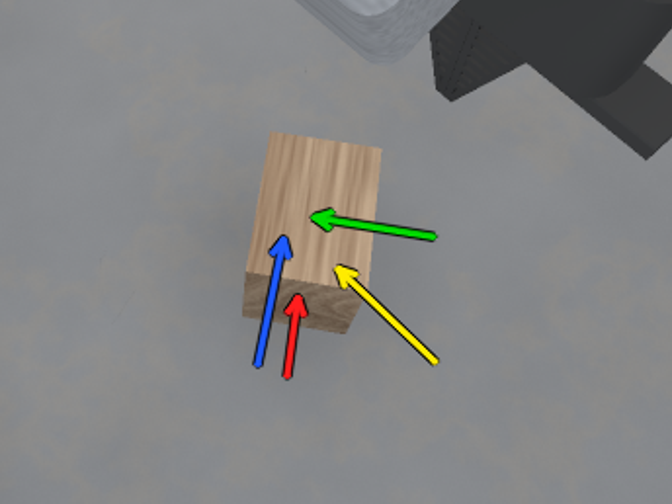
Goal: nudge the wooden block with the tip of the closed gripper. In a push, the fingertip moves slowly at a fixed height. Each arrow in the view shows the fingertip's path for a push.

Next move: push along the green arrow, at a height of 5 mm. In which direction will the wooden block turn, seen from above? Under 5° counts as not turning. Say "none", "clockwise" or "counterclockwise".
counterclockwise
